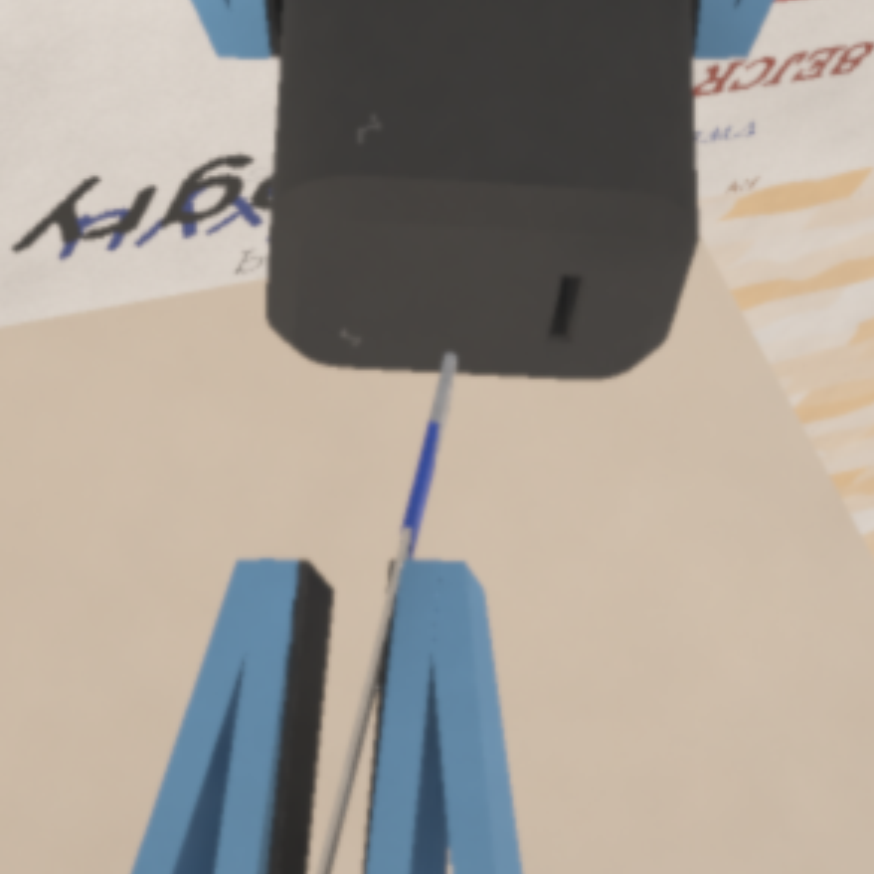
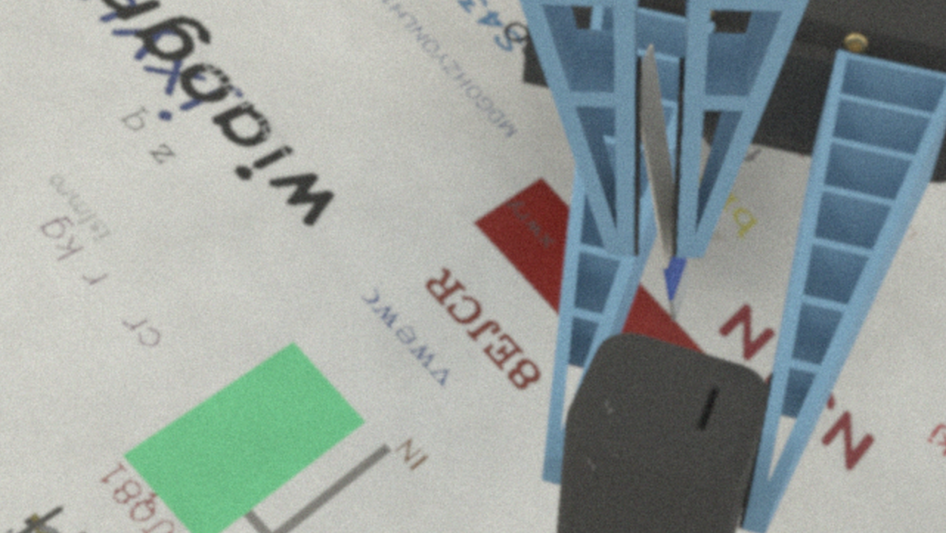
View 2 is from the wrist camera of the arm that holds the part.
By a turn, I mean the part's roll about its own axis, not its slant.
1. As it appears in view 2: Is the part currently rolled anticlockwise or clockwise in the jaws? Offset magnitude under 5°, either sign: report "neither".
clockwise
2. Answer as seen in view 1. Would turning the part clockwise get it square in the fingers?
no
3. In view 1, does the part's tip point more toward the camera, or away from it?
away
